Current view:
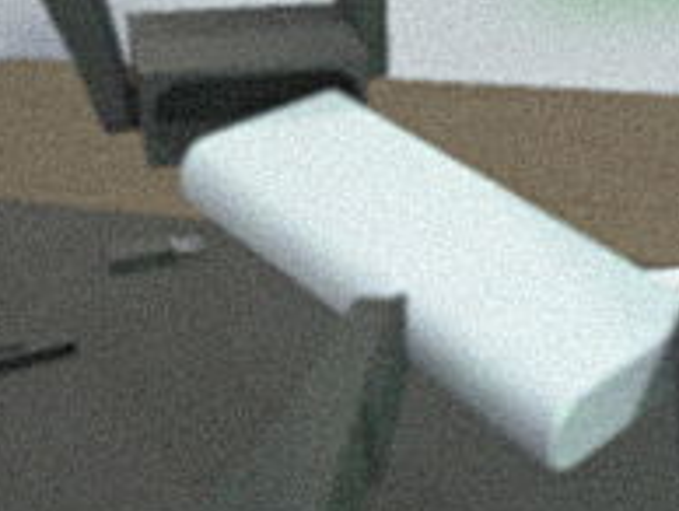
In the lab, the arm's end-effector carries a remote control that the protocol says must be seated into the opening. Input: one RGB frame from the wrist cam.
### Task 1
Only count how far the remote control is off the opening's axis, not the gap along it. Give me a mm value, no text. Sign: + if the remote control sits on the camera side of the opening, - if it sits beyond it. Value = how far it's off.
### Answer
-3

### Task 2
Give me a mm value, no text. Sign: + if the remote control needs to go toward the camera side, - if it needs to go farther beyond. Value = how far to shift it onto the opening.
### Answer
3

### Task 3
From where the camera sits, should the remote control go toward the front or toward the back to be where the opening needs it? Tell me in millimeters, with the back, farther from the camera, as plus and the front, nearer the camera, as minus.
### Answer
-3 mm

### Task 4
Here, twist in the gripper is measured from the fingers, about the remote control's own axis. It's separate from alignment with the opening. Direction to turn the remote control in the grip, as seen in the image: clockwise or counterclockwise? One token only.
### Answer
counterclockwise

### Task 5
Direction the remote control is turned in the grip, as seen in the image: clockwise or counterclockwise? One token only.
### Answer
clockwise

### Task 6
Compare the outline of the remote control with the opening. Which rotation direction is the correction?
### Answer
Clockwise

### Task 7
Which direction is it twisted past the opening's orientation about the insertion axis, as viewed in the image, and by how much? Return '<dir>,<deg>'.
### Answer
counterclockwise,3

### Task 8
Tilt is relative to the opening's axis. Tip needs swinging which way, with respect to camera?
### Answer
Away from the camera.

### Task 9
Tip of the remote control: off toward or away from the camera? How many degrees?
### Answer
Toward, 10°

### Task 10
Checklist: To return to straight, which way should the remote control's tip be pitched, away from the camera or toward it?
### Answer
The tip should be pitched 10° away from the camera.

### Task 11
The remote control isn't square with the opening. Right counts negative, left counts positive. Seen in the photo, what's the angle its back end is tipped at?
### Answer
-24°

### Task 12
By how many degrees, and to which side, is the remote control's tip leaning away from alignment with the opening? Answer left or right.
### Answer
24 degrees, left
